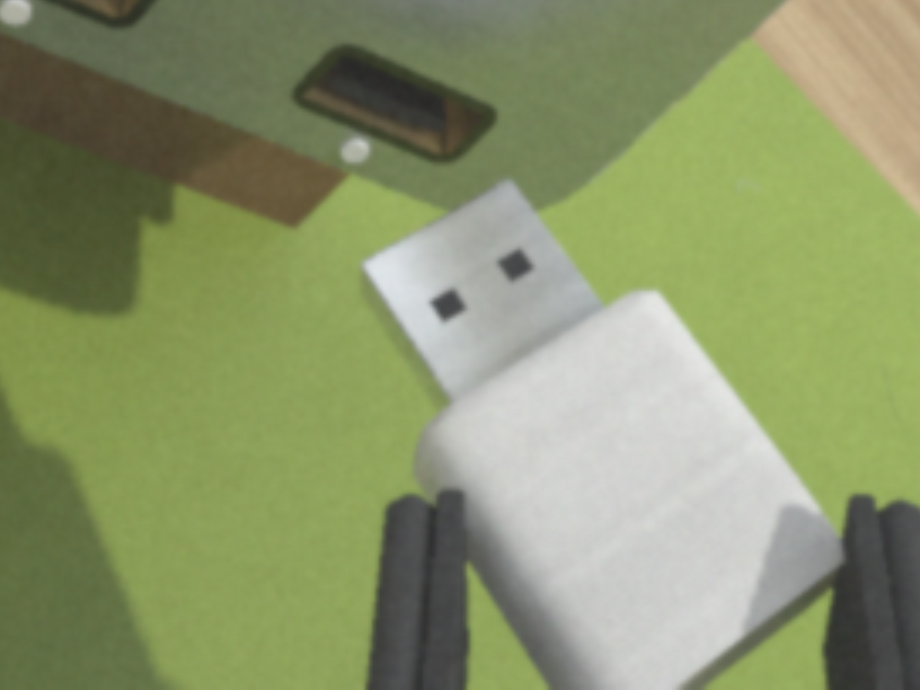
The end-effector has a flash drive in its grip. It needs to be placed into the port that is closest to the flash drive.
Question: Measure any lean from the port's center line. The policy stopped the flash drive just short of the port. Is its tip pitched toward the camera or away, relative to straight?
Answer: Its tip is pitched toward the camera.
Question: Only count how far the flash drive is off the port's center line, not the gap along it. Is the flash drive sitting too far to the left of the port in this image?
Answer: No
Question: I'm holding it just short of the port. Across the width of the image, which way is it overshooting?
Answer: To the right.
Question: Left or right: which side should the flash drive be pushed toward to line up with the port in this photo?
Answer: left
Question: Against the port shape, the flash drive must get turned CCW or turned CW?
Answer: CW
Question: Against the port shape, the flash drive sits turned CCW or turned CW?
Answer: CCW
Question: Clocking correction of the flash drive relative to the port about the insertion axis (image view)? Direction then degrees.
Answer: CW 38 deg
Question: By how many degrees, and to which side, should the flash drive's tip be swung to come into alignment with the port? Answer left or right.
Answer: 28 degrees, right
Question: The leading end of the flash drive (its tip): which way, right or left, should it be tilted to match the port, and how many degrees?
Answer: Right, 28°
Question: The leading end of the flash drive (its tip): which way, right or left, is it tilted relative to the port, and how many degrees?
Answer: Left, 28°
